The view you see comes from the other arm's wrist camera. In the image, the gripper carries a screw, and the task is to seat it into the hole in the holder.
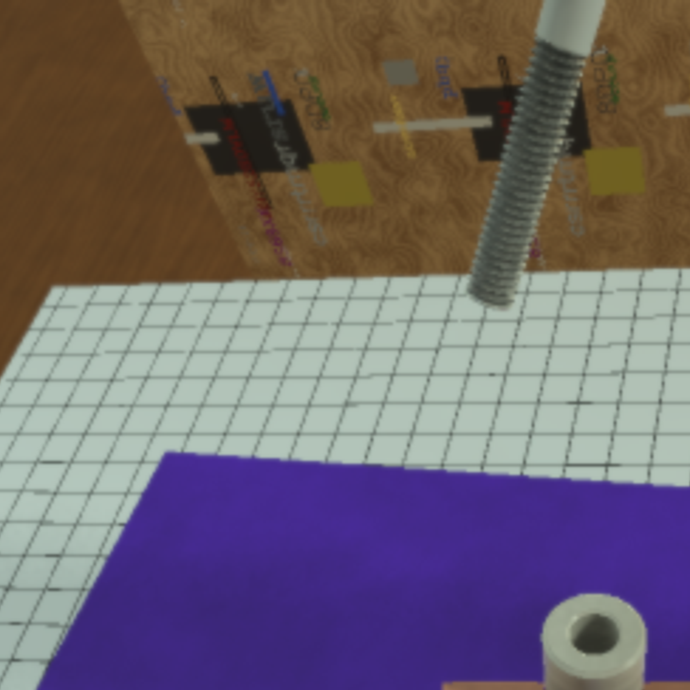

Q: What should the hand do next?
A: Tilt the screw's tail end 20° to the left and 20° nearer to the camera, pivoting on its tip. Move the screw 6 mm to the right and 5 mm nearer to the camera. Then slide it straight in.
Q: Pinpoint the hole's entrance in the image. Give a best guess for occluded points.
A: [594, 632]
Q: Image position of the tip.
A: [488, 299]
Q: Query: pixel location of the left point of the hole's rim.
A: [569, 633]
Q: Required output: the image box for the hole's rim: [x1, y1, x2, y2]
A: [569, 612, 619, 653]
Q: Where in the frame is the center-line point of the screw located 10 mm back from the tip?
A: [541, 118]
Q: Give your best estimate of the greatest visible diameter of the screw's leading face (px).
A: 53
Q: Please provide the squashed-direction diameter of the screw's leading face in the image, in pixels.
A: 17
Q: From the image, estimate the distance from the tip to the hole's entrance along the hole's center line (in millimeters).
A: 26
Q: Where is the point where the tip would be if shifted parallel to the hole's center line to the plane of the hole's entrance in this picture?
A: [514, 582]
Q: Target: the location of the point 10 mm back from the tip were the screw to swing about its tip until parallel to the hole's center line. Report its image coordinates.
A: [473, 132]
